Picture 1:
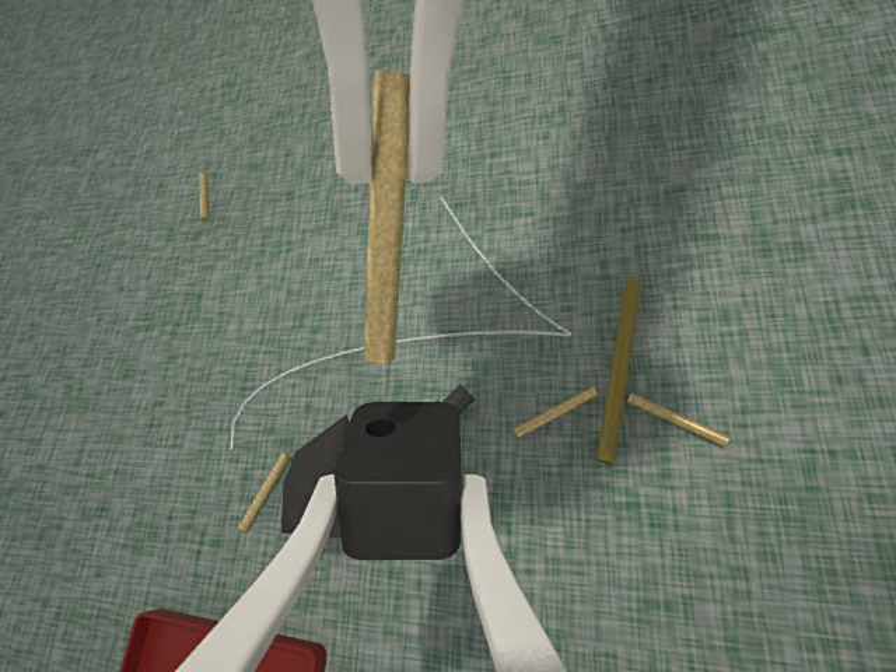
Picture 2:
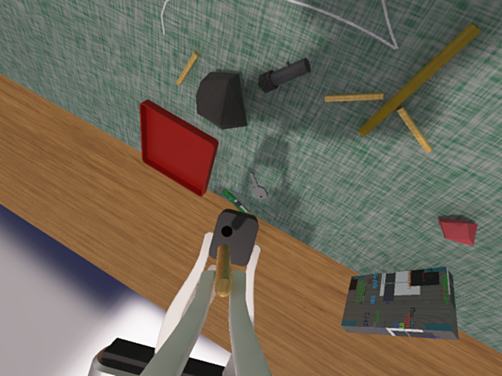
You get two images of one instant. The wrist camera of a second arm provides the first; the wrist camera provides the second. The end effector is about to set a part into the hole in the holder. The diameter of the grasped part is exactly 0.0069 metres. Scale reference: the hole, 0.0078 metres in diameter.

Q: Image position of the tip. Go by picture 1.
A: x=379, y=356

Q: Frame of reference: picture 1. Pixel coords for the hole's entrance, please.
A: x=380, y=427

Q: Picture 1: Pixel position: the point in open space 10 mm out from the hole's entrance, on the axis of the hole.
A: x=378, y=393

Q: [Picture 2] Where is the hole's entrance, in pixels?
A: x=226, y=231

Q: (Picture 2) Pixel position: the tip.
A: x=223, y=249

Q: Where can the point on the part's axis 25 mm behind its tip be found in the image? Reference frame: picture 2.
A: x=223, y=263

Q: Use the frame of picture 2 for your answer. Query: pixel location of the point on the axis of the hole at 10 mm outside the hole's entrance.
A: x=225, y=234

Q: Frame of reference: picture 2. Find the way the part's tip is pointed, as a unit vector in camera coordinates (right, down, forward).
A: [-0.10, -0.02, 0.99]

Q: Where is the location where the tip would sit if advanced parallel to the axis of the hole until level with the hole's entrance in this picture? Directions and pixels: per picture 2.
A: x=227, y=241

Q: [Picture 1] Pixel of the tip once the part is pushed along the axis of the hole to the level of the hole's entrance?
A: x=384, y=443

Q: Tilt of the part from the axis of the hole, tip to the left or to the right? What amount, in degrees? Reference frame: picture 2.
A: Left, 6°

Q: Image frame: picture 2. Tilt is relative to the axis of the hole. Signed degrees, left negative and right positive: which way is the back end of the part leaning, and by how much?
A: +6°

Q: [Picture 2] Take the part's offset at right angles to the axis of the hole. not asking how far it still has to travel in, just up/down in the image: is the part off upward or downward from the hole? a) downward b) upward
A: a

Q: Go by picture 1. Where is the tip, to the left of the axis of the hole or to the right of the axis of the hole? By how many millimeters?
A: Right, 1 mm
